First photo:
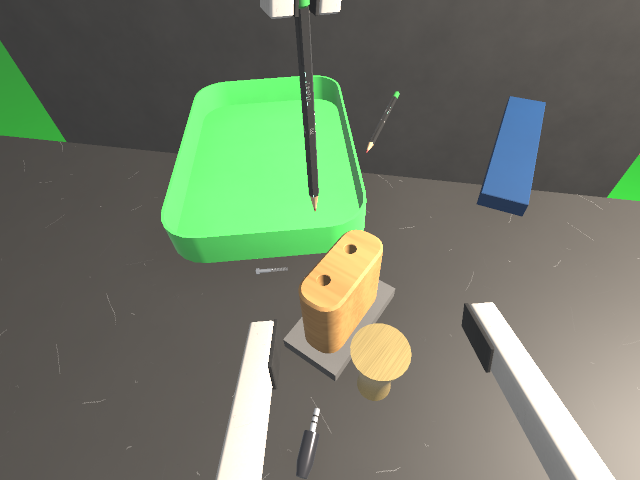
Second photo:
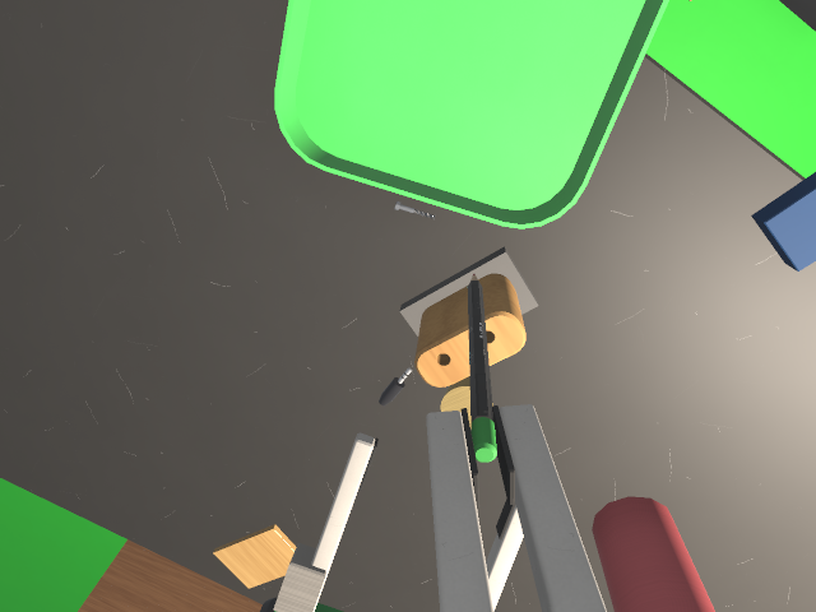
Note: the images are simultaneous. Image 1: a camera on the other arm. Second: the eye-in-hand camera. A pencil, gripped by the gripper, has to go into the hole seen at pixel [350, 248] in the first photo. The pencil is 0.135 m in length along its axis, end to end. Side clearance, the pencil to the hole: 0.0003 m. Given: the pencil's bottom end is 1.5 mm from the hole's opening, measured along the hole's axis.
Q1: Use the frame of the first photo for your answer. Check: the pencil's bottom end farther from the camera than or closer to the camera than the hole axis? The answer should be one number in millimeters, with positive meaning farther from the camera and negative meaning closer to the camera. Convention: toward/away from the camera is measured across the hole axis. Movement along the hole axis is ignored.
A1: 31

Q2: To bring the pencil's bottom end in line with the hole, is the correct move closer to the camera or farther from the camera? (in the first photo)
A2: Closer

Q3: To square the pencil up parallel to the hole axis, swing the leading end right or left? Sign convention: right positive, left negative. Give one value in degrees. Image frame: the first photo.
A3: 0.0

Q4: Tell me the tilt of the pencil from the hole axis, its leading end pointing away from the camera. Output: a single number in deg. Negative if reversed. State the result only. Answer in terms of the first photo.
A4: 0.0
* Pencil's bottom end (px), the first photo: (315, 211)
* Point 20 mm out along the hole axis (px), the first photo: (350, 226)
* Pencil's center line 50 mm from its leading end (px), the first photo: (310, 149)
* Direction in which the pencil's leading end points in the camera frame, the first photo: [0.04, 0.65, 0.76]
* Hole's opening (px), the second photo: (487, 337)
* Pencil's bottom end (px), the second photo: (474, 274)
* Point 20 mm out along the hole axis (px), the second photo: (489, 356)
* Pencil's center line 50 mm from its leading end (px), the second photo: (476, 317)
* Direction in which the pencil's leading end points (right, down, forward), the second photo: [0.09, -0.43, 0.90]
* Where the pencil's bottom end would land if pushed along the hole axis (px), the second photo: (474, 272)
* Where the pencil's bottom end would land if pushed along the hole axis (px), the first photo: (315, 213)

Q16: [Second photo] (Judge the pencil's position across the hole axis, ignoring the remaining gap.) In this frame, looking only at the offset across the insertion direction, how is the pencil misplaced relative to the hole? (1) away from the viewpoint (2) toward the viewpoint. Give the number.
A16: 2
